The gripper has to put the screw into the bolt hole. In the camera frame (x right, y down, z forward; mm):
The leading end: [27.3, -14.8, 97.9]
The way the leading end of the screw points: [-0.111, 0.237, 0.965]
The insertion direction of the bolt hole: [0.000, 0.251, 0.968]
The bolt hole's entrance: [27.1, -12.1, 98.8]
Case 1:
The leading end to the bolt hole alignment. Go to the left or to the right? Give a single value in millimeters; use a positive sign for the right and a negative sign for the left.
-0.2
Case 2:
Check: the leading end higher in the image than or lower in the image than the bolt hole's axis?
higher
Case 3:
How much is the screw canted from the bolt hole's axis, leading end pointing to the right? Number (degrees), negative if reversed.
-6
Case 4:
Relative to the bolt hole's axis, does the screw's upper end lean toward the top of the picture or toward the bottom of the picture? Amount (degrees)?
1° down
